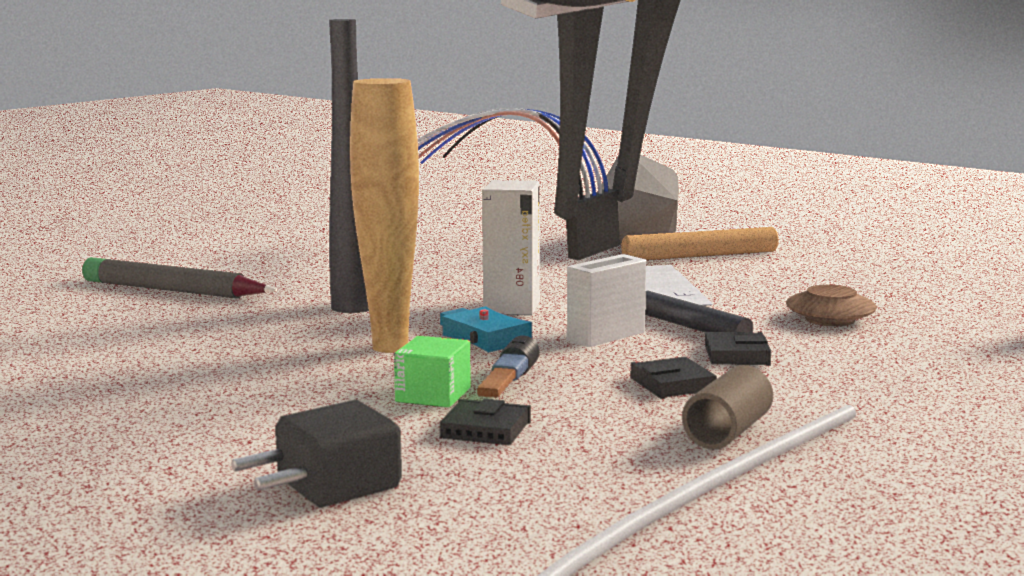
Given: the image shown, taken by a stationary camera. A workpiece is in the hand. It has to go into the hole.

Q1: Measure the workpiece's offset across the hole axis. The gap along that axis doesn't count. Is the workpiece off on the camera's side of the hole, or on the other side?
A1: the camera's side

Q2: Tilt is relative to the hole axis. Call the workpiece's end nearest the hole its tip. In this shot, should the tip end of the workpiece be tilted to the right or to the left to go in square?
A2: It should be tilted to the left.

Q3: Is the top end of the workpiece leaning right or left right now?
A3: Left

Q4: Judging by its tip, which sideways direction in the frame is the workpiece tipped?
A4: Right

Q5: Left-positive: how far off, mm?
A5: 6.0 mm

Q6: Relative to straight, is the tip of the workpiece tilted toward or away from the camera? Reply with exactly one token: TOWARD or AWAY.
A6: AWAY

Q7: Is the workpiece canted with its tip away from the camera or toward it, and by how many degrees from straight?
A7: Tip away from the camera, 3.5°

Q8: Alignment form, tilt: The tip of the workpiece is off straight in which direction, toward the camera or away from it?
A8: The tip is off straight by 3.5° away from the camera.
